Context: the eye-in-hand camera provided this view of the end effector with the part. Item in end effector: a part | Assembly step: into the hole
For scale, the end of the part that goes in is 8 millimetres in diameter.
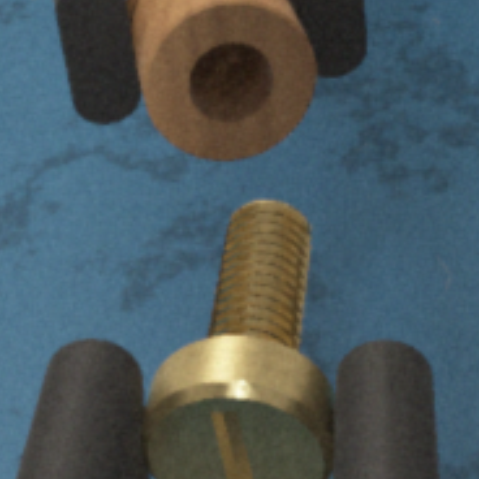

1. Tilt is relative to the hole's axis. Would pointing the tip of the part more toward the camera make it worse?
Yes

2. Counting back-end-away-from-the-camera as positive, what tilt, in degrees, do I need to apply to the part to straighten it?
-8.4 degrees

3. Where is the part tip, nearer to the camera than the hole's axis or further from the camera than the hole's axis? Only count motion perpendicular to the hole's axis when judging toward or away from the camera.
Further

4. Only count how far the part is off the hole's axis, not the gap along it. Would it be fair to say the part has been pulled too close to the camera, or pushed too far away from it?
pushed

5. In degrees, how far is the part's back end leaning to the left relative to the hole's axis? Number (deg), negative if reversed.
+18.7

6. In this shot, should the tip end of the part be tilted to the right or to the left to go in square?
It should be tilted to the left.
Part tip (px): (269, 230)
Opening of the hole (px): (231, 82)
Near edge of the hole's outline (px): (217, 45)
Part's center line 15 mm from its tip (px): (251, 355)
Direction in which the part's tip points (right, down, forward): [0.07, -0.47, 0.88]
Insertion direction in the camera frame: [-0.20, -0.25, 0.95]
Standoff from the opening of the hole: 22.8 mm
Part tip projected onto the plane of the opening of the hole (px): (233, 125)
